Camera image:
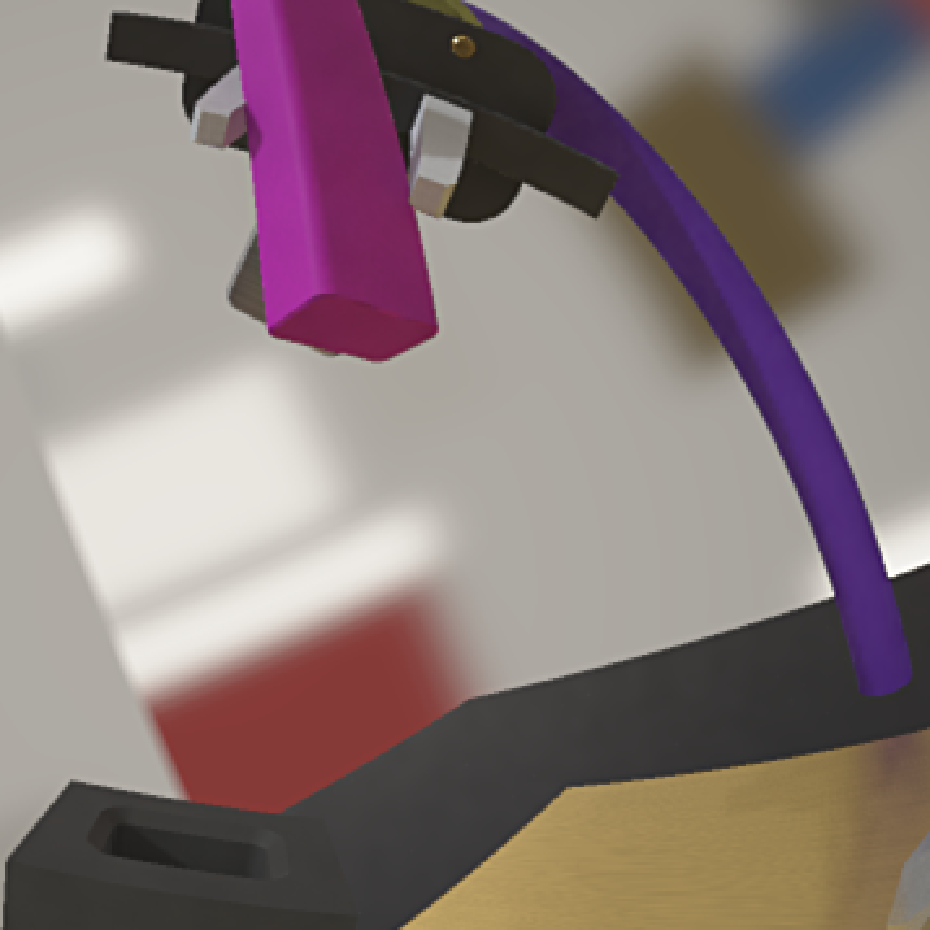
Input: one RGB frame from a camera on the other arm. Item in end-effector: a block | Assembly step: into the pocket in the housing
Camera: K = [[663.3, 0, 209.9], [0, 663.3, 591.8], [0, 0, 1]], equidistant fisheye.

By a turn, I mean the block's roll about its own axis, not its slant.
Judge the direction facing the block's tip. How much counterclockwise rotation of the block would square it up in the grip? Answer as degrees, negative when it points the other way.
27.7
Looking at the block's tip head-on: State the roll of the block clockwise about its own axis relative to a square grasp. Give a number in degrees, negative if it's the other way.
27.7
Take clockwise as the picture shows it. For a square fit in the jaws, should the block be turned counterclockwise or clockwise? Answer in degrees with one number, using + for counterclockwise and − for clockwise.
27.7
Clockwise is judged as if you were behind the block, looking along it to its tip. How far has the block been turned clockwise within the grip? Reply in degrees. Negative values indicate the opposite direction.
-27.7
